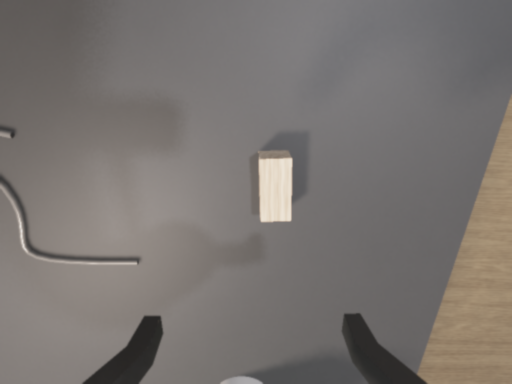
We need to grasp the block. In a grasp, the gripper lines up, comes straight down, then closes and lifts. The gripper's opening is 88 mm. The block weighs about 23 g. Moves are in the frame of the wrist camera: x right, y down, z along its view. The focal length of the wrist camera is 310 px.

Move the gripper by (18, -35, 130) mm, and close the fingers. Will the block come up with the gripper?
No

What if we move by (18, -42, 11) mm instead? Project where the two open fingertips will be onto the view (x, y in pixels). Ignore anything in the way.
(202, 235) and (370, 233)

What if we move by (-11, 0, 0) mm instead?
(139, 324) and (320, 322)
